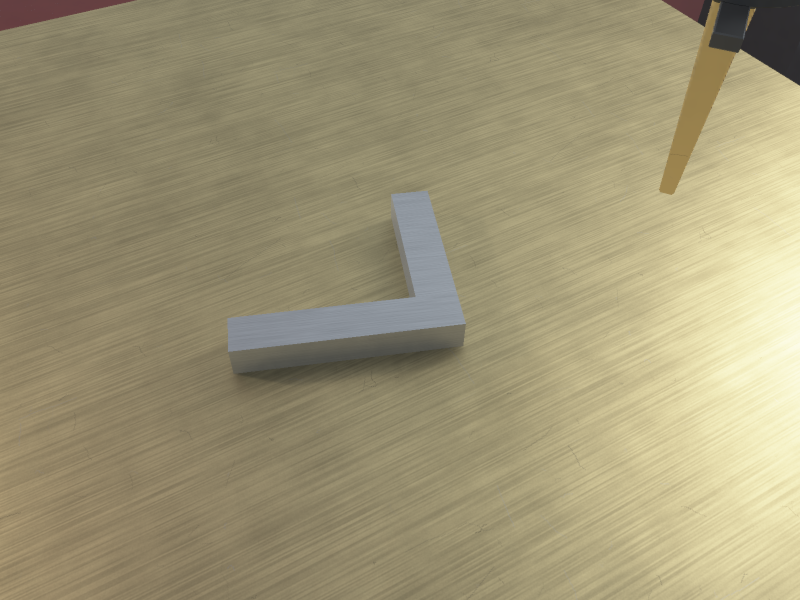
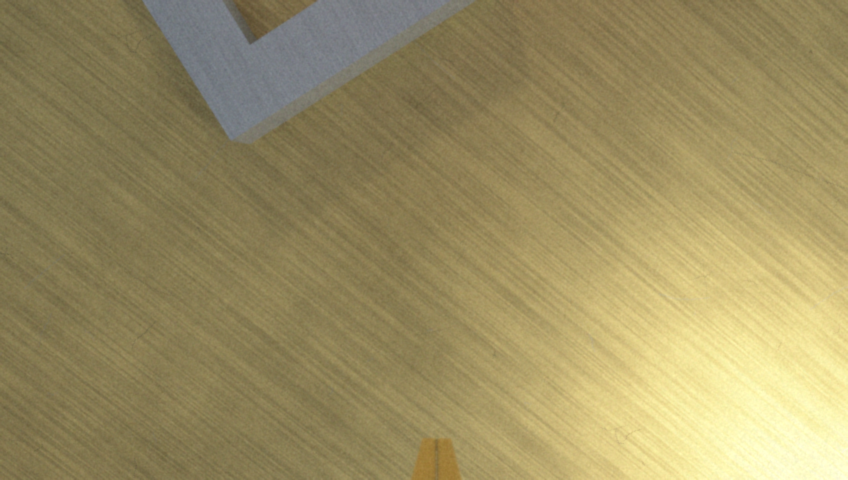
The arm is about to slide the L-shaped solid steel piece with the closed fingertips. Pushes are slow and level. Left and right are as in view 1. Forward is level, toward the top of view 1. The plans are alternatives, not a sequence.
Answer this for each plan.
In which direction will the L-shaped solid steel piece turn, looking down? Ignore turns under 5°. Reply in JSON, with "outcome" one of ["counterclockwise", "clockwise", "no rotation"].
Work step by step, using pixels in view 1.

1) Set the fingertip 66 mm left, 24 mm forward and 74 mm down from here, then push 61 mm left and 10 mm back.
Center of mass: (379, 297)
Path: (511, 259) to (408, 270)
Looking along the push, its line passes 21 mm right of the center of mass.
Pushing on the right turns it counterclockwise.
Answer: {"outcome": "counterclockwise"}

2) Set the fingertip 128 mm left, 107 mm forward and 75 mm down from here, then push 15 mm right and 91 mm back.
Center of mass: (379, 297)
Path: (407, 171) to (433, 269)
Looking along the push, its line passes 35 mm left of the center of mass.
Pushing on the left turns it clockwise.
Answer: {"outcome": "clockwise"}

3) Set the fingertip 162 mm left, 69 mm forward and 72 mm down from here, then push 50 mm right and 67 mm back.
Center of mass: (379, 297)
Path: (353, 205) to (436, 284)
Looking along the push, its line passes 33 mm left of the center of mass.
Pushing on the left turns it clockwise.
Answer: {"outcome": "clockwise"}
